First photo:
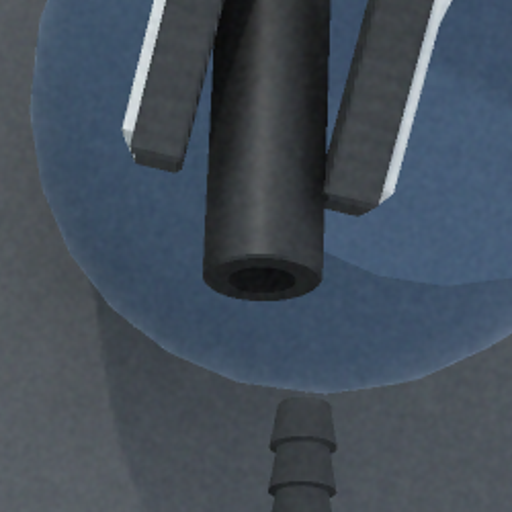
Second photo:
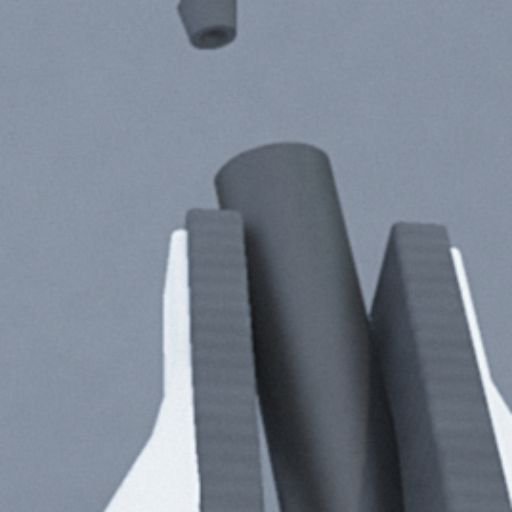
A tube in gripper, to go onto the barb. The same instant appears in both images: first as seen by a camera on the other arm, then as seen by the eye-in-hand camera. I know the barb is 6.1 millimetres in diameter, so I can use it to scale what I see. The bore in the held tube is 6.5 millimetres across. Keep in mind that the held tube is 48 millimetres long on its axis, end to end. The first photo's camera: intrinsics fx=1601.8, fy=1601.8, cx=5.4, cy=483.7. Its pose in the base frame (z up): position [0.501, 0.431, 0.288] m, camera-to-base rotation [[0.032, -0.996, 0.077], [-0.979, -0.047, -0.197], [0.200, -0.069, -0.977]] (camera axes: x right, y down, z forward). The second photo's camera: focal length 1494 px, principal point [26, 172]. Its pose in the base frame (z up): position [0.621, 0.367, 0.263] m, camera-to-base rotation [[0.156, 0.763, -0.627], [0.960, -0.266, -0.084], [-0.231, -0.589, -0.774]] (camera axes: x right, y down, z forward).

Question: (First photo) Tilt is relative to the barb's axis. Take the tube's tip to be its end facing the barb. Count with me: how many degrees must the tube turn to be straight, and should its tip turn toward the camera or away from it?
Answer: 3 degrees, toward the camera.
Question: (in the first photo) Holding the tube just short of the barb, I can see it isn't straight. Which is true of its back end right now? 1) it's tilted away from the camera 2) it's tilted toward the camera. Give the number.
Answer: 2
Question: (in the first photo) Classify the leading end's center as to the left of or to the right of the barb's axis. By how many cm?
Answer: Left, 0.4 cm
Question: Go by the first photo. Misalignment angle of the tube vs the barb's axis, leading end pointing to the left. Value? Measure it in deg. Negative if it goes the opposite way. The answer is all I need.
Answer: 0
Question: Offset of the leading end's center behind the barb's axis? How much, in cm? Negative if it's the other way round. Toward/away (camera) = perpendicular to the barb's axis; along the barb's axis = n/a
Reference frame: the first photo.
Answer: 0.2
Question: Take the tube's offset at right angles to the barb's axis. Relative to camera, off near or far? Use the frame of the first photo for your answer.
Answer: Far
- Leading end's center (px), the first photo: [261, 280]
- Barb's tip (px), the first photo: [304, 406]
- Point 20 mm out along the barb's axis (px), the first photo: [308, 209]
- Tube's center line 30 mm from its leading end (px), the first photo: [272, 2]
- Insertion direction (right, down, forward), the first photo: [-0.08, 0.95, -0.30]
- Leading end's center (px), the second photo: [271, 170]
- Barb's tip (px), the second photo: [213, 37]
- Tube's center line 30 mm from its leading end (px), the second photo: [336, 465]
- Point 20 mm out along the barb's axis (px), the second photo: [249, 218]
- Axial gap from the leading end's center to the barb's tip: 1.4 cm
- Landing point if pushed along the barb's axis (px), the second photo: [246, 50]
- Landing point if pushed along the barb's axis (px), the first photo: [257, 414]
